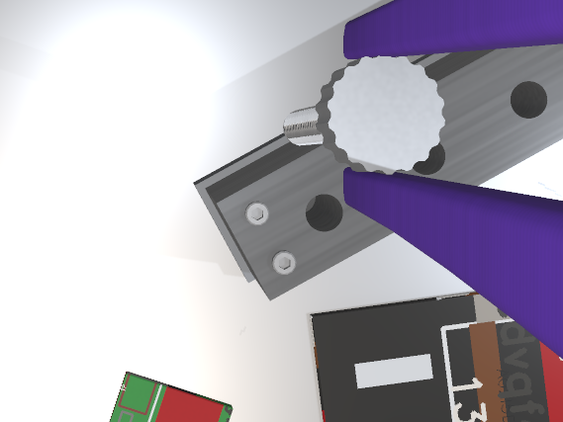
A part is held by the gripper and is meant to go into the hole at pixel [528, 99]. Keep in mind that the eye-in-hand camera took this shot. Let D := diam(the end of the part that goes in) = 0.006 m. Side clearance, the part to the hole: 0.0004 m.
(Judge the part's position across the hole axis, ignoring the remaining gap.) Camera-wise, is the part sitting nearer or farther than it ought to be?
nearer
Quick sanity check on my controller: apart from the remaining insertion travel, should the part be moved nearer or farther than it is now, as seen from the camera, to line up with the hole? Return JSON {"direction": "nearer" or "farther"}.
{"direction": "farther"}
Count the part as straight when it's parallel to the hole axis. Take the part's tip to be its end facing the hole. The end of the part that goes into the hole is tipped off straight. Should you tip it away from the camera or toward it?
away
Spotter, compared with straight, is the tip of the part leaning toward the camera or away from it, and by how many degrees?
Toward the camera, 4°
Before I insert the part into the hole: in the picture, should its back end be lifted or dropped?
Dropped
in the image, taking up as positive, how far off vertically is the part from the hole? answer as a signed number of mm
-7.4 mm
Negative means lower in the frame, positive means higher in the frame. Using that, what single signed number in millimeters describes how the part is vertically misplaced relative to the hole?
-7.4 mm
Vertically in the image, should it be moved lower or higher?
Higher
